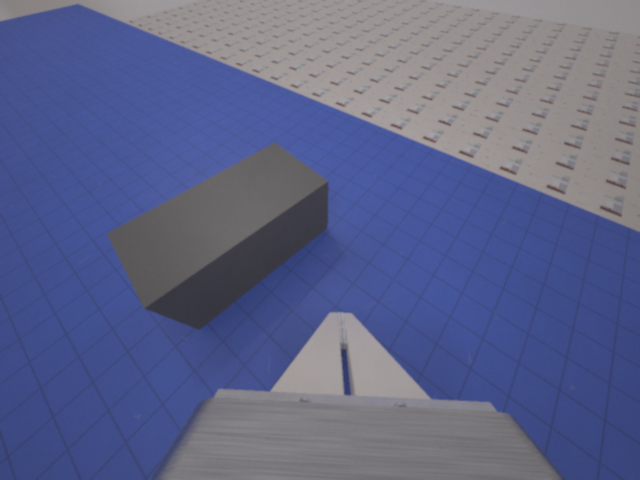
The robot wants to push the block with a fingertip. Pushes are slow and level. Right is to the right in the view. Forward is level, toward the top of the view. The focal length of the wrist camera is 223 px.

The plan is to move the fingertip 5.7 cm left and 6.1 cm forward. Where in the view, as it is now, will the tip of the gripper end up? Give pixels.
(271, 243)

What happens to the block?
It slides, and turns counterclockwise by about 5° (seen from above).

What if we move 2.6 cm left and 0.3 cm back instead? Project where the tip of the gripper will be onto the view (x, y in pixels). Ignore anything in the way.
(304, 318)
